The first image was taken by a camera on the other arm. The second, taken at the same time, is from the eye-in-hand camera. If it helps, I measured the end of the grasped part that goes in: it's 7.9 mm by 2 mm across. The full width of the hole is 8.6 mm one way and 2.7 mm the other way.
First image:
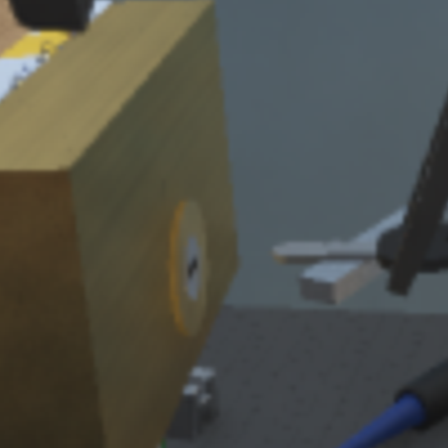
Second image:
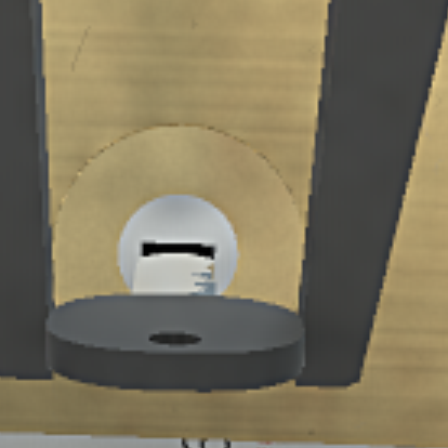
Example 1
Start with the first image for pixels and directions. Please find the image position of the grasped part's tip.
(273, 253)

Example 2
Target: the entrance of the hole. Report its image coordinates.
(192, 267)

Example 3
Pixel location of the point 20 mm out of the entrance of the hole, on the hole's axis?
(284, 265)

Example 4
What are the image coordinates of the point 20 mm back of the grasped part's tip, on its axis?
(365, 249)

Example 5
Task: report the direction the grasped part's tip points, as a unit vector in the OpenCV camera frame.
[-1.00, 0.05, 0.08]

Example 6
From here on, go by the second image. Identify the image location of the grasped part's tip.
(177, 263)

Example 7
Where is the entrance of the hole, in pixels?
(177, 254)

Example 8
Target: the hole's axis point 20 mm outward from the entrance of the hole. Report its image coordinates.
(179, 296)

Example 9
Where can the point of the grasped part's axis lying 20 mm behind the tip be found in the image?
(175, 304)

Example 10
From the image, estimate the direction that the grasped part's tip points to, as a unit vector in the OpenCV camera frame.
[0.03, -0.34, 0.94]

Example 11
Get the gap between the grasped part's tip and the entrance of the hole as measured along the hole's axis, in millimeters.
17.9

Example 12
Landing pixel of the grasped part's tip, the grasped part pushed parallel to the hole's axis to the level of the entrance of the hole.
(175, 229)

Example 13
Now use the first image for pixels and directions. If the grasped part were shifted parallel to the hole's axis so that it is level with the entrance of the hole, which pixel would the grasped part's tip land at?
(190, 255)

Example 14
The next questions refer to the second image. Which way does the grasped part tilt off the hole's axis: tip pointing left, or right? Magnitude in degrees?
0.8° right

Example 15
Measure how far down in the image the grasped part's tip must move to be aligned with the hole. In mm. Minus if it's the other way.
3.0

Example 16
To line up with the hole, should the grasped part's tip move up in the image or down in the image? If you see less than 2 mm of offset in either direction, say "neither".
Down

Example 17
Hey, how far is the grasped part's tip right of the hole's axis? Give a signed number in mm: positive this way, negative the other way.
-0.3

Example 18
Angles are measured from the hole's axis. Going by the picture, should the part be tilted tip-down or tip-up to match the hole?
tip-up

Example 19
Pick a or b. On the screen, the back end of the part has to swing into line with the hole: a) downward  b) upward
a
